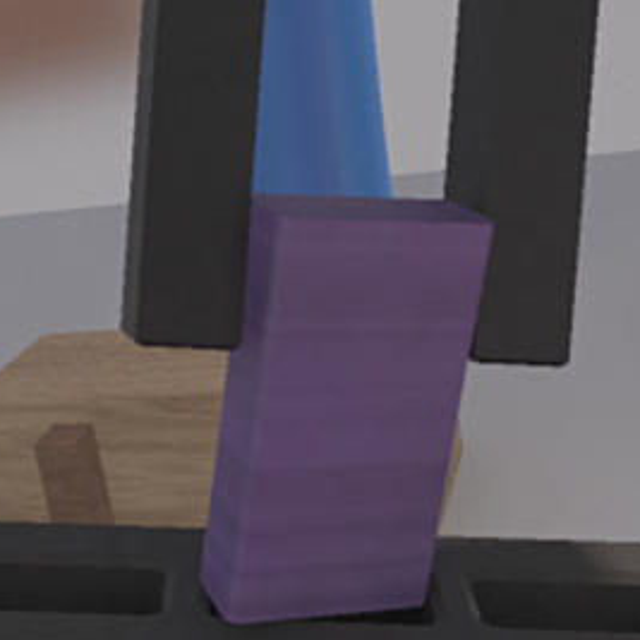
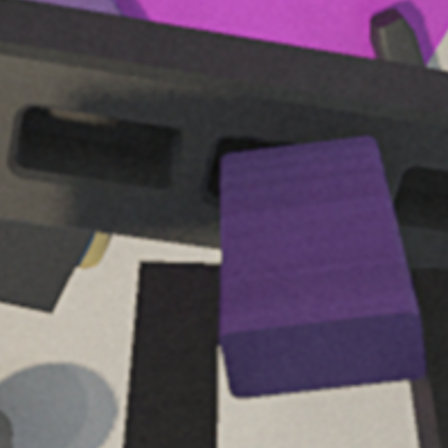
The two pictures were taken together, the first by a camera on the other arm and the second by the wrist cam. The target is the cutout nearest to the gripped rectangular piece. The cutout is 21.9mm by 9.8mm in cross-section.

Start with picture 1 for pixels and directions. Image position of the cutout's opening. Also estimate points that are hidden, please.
[319, 589]
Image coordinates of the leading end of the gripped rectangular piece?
[312, 589]
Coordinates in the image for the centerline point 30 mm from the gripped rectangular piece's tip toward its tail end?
[357, 296]
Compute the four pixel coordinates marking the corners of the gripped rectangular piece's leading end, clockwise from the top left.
[195, 574], [386, 558], [429, 605], [227, 624]
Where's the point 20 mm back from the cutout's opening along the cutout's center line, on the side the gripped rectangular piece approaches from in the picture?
[329, 400]
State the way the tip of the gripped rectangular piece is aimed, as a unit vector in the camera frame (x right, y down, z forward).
[-0.11, 0.96, 0.27]
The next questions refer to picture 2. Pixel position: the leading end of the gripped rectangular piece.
[301, 174]
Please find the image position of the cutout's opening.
[290, 181]
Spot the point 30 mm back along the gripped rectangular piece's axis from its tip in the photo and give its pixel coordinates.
[317, 309]
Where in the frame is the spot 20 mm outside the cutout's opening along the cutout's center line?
[313, 268]
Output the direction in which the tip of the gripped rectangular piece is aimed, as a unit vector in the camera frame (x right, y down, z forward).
[0.02, -0.38, 0.93]
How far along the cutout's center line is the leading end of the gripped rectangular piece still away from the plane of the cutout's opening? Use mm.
1 mm
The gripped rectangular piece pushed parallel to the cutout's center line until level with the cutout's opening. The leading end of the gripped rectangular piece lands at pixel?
[300, 169]
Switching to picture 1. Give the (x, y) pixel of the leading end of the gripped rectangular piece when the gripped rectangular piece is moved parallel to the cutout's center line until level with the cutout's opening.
[311, 600]
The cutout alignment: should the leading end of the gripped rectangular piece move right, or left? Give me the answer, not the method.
Right
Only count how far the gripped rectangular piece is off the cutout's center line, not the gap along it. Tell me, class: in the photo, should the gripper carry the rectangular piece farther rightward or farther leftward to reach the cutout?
It should carry it farther rightward.
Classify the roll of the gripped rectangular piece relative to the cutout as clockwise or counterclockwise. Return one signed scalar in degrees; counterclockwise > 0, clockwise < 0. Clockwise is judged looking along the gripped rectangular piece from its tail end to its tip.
+21
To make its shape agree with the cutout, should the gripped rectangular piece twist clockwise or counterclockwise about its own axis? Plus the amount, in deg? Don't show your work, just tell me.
Clockwise, 21°
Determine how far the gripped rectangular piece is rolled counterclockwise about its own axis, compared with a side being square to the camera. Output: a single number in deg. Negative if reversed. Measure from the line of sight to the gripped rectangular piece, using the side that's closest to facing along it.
+29
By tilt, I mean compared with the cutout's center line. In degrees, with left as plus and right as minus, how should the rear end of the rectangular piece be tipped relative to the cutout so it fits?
+5°
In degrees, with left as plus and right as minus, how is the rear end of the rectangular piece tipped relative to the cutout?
-5°
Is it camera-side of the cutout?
Yes.
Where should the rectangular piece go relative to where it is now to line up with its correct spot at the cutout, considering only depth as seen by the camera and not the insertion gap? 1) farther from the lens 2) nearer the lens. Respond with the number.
1
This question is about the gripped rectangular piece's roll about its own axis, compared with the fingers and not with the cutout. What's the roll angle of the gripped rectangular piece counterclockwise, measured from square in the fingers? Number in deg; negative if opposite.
+10
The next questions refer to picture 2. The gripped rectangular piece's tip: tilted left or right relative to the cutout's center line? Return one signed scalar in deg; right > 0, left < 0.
+5
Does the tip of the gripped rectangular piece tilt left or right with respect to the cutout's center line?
Right
